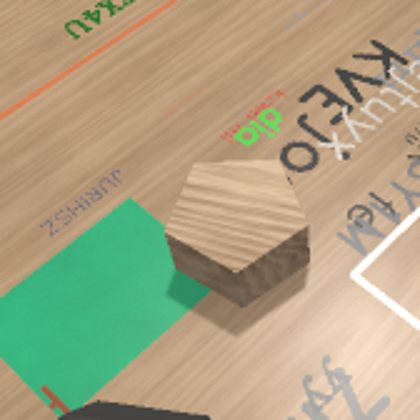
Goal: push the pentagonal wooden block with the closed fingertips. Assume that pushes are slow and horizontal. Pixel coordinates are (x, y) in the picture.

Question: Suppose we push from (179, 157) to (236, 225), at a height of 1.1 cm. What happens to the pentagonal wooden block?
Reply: It slides along with almost no turn.
